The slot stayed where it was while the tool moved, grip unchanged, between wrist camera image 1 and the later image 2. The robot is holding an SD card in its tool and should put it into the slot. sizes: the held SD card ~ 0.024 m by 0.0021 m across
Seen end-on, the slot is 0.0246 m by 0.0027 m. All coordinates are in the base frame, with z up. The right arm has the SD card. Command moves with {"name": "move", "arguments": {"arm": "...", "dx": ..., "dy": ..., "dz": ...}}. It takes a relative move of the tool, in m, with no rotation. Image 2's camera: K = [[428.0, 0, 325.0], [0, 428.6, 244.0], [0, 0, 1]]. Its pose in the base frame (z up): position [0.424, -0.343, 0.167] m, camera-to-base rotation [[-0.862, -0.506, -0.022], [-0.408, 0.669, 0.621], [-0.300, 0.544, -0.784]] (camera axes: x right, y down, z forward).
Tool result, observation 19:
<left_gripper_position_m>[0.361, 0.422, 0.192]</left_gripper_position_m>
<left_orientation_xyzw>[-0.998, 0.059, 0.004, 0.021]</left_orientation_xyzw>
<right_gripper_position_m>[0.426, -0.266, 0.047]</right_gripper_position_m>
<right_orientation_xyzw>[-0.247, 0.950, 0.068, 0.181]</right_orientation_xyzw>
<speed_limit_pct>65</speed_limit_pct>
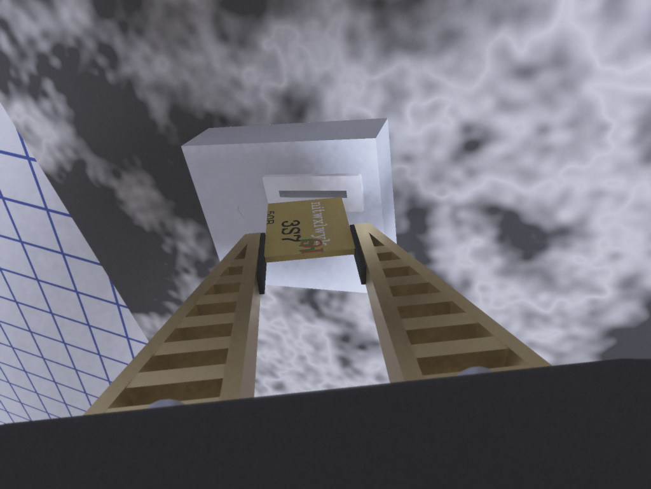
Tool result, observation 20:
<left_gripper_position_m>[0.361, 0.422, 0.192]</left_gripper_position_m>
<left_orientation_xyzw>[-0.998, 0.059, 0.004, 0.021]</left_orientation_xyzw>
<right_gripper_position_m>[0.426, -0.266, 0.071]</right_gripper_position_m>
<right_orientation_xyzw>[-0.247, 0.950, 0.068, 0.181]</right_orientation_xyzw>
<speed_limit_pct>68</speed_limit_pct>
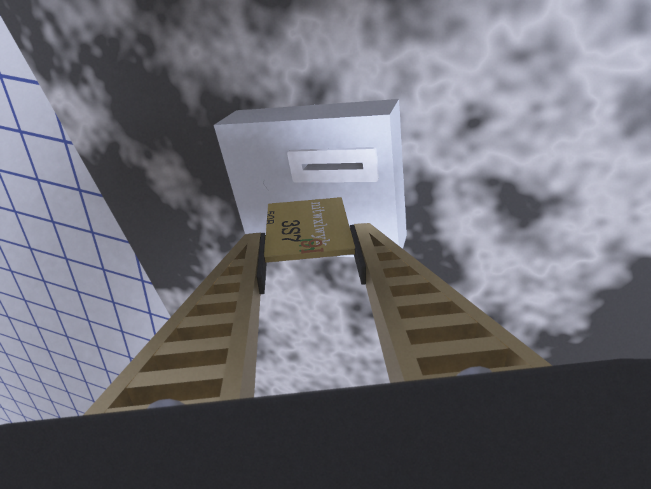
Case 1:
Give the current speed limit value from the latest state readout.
68%
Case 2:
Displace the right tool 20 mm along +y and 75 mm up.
{"name": "move", "arguments": {"arm": "right", "dx": 0.000, "dy": 0.020, "dz": 0.075}}
